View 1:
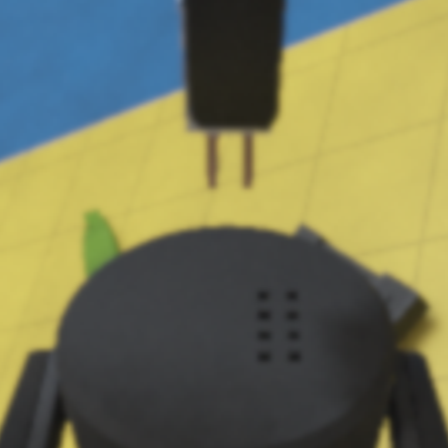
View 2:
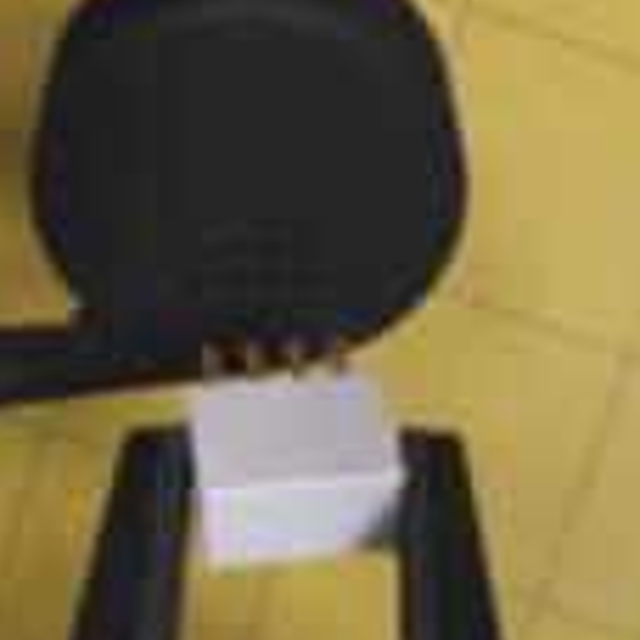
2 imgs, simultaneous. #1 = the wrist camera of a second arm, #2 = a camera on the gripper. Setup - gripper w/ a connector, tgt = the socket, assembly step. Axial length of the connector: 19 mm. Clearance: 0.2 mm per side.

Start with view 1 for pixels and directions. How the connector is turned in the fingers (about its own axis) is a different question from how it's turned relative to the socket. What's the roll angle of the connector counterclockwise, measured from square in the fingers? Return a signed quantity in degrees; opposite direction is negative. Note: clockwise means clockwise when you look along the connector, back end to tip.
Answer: 0

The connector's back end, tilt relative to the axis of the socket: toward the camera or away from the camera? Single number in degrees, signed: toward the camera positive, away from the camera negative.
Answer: -6

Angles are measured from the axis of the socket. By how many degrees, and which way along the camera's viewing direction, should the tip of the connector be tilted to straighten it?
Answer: 6° away from the camera
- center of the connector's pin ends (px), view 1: (230, 160)
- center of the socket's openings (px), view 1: (279, 324)
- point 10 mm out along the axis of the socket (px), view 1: (282, 260)
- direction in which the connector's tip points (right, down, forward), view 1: [-0.01, 0.73, 0.68]
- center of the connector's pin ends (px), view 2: (273, 365)
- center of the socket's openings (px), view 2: (252, 267)
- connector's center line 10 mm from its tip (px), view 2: (287, 444)
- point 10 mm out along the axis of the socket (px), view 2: (252, 331)
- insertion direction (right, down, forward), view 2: [-0.04, -0.69, 0.72]
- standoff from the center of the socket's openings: 21.9 mm
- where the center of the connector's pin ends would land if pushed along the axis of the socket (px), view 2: (270, 218)
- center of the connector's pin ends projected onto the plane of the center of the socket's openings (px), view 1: (232, 313)

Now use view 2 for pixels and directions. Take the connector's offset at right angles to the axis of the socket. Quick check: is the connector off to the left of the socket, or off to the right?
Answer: It's off to the right.

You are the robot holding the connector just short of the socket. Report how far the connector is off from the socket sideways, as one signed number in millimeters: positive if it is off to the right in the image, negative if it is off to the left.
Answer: +1.8 mm
